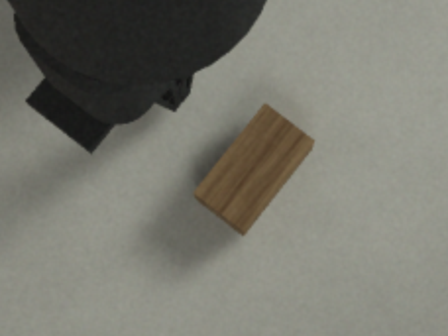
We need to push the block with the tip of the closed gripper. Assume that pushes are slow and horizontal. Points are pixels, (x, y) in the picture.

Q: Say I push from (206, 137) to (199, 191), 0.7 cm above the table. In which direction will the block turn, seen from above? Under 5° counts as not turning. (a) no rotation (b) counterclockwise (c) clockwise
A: b
